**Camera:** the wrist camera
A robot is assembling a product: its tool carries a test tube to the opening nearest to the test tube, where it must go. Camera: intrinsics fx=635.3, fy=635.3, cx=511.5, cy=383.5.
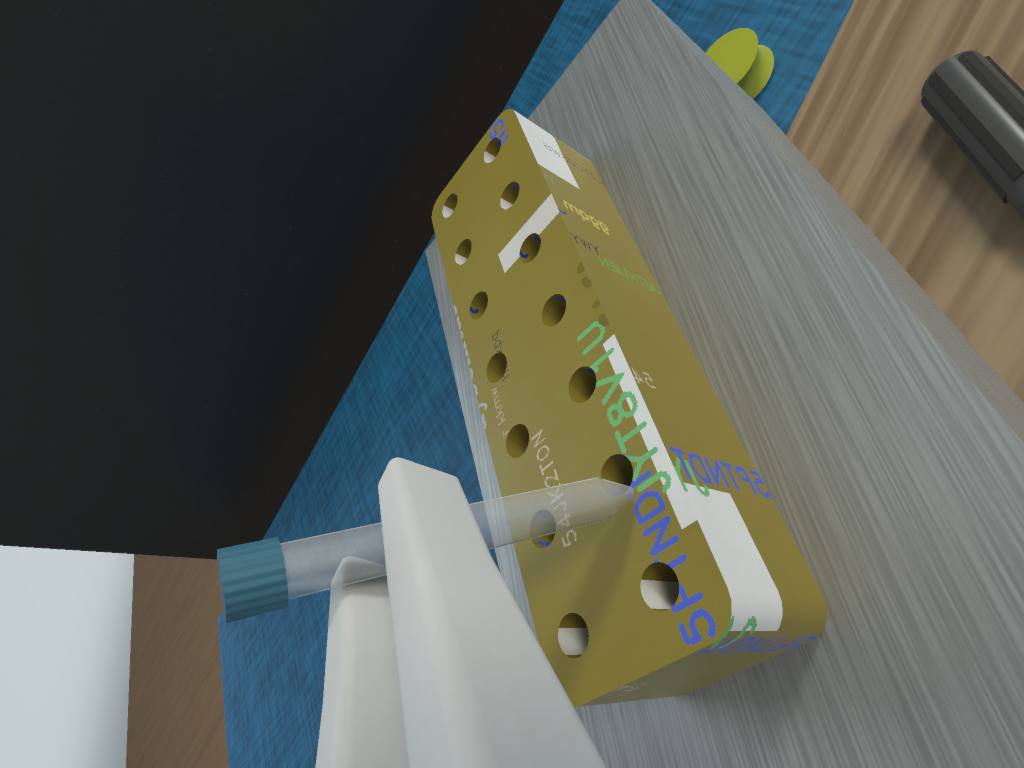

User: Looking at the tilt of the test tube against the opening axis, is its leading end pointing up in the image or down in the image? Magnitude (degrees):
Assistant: Up, 19.6°
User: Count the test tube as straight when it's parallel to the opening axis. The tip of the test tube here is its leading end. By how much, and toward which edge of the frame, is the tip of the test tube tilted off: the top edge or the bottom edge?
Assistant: 19.6° toward the top edge
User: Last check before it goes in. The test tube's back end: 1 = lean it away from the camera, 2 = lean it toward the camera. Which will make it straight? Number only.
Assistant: 2
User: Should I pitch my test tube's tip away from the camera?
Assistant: Yes.
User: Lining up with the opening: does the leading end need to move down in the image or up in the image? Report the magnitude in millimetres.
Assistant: Up, 3.1 mm
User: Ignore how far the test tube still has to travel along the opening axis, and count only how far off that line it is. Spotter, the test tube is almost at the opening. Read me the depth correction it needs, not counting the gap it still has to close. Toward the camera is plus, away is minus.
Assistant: -7.3 mm
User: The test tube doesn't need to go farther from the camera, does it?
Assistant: Yes, it does.
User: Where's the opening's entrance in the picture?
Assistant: x=616, y=474
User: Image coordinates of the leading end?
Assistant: x=630, y=491
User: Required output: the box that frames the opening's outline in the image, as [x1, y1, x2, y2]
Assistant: [600, 454, 633, 495]
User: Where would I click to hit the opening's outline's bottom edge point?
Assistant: x=612, y=495
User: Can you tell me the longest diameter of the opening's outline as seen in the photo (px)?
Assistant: 42 px
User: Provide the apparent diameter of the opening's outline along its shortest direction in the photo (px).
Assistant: 32 px
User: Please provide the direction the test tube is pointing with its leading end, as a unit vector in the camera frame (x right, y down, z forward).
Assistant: [0.87, -0.10, 0.47]
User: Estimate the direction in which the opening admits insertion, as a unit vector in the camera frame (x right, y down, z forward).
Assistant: [0.76, 0.24, 0.61]
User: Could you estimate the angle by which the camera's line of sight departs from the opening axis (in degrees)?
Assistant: 41.3°
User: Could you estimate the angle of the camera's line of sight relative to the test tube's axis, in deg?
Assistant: 52.9°
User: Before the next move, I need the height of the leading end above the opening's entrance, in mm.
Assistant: 2.7 mm
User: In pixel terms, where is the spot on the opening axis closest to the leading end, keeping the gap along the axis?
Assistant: x=609, y=473
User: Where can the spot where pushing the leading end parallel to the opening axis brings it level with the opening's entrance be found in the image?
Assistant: x=638, y=493
